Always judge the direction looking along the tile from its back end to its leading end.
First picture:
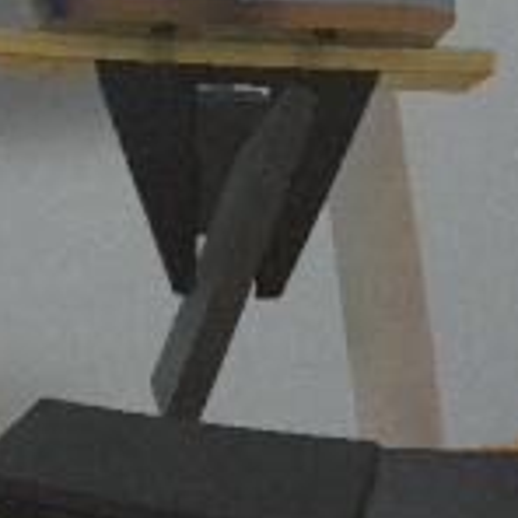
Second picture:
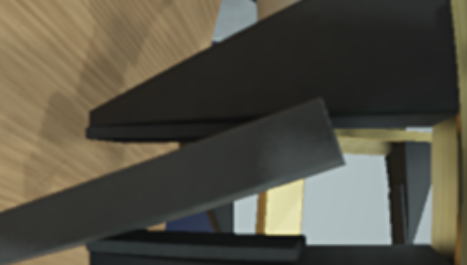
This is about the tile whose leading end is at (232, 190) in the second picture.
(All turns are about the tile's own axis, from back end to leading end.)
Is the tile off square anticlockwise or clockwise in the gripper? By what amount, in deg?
17.9° anticlockwise
